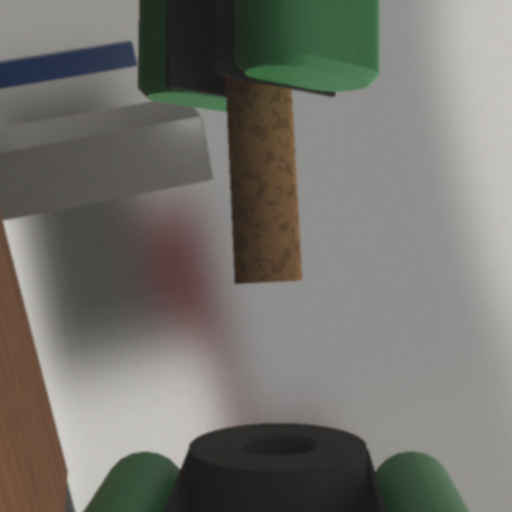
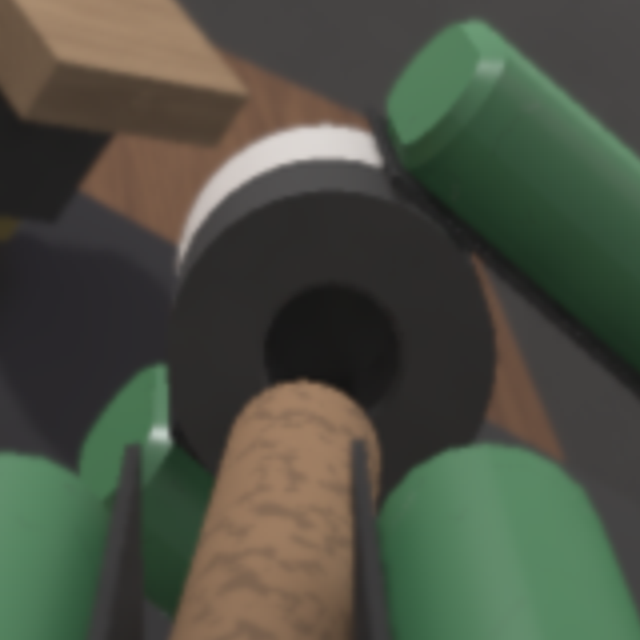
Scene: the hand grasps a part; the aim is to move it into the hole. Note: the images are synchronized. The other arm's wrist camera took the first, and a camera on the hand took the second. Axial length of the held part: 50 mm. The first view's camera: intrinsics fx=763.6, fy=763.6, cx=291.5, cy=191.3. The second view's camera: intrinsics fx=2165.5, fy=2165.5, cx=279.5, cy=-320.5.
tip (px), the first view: [268, 282]
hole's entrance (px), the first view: [277, 444]
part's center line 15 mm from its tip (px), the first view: [263, 180]
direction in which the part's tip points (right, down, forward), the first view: [0.05, 0.99, -0.12]
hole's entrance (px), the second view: [331, 356]
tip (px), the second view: [303, 459]
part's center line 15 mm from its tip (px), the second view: [285, 550]
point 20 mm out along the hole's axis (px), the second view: [339, 449]
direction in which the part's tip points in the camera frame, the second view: [0.08, 0.00, 1.00]
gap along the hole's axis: 22.6 mm
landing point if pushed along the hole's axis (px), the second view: [298, 352]
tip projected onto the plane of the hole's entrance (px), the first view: [268, 440]

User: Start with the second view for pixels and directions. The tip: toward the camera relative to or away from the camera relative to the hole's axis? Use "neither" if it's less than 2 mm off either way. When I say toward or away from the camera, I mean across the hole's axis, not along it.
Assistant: neither

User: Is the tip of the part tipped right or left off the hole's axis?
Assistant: right

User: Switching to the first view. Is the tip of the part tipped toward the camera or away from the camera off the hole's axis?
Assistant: toward

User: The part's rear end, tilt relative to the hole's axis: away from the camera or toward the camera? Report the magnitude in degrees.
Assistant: 3.6° away
